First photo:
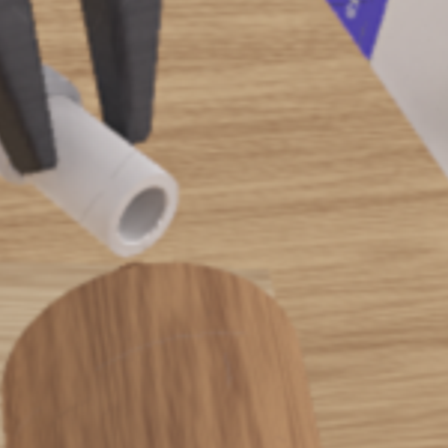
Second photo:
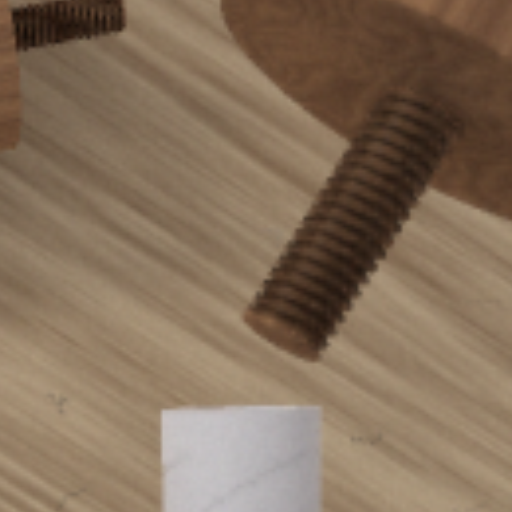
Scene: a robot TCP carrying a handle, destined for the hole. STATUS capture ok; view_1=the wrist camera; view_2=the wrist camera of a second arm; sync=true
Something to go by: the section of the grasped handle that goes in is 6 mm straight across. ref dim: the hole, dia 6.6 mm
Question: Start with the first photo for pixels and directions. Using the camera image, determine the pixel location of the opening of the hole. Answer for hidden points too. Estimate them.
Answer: (143, 215)
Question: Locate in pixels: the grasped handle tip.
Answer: (133, 283)
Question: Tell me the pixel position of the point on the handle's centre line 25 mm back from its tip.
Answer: (157, 441)
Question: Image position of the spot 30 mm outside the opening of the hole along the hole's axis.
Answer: (336, 369)
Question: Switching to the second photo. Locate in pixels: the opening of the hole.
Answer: (240, 408)
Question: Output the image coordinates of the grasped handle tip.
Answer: (279, 340)
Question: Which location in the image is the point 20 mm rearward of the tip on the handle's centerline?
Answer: (448, 71)
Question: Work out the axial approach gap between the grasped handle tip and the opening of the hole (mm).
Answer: 4.2 mm
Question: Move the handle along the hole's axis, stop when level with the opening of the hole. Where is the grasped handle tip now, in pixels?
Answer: (279, 404)
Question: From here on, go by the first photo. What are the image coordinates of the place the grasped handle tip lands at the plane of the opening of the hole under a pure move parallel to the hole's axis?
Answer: (110, 263)
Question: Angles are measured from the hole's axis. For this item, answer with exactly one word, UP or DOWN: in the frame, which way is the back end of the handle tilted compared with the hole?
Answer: DOWN
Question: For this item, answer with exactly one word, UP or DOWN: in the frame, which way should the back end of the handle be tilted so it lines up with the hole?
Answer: UP
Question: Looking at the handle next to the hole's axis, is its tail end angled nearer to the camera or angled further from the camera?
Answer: nearer
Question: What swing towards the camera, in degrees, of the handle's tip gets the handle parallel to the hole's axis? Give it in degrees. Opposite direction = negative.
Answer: 25
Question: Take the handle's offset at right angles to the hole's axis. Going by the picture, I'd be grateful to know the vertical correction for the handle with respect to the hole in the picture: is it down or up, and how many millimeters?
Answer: Up, 6.0 mm
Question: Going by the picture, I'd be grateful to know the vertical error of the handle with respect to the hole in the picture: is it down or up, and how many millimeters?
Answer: Down, 6.0 mm
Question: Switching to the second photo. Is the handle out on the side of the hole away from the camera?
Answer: Yes
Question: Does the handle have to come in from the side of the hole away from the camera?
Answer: Yes
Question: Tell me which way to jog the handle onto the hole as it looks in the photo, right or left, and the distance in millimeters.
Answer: Left, 2.4 millimeters
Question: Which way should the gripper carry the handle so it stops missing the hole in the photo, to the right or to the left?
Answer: It should carry it to the left.
